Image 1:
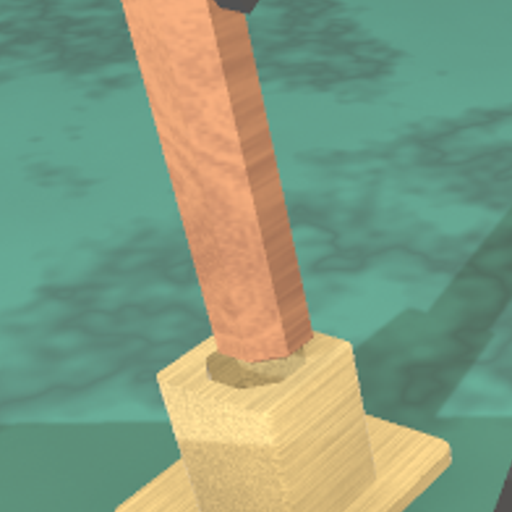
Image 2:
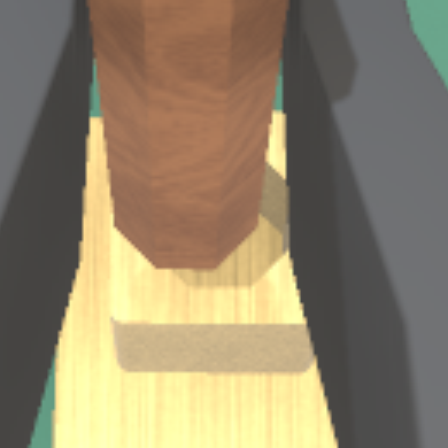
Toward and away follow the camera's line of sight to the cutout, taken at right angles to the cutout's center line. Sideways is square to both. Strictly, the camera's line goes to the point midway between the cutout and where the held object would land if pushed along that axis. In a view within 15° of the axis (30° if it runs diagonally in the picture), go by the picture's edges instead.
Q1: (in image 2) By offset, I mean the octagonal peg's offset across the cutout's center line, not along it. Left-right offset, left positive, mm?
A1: 3.5 mm
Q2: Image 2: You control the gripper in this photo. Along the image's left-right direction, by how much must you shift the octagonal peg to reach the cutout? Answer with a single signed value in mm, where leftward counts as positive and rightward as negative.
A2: -3.5 mm
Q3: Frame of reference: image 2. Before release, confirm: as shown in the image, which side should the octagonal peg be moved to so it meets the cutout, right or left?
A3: Right
